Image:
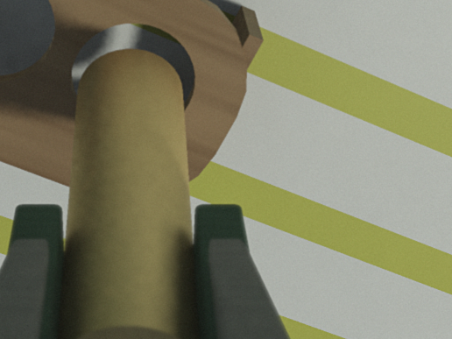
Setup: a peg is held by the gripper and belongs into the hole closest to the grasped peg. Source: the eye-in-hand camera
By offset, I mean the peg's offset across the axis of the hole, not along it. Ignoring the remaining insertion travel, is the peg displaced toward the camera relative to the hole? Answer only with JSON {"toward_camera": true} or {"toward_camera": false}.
{"toward_camera": false}
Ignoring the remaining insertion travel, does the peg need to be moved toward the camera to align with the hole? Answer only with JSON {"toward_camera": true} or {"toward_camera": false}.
{"toward_camera": true}
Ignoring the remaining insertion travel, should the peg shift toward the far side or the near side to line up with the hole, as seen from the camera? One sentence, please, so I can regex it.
It should shift toward the near side.
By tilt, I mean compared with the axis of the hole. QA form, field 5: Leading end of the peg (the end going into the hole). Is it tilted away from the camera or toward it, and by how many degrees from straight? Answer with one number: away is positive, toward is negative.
-7°
